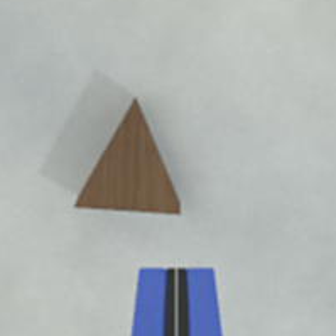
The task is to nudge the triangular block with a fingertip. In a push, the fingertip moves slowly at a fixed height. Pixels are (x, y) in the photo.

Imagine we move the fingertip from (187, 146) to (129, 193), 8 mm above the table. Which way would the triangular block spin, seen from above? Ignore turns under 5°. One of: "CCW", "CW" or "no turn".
CW
